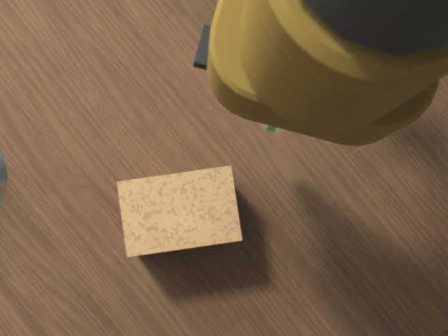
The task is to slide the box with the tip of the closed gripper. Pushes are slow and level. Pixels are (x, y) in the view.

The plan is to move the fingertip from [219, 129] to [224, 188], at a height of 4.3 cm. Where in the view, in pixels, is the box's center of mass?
[180, 213]

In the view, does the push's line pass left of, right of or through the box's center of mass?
Right of it

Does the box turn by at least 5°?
Yes.
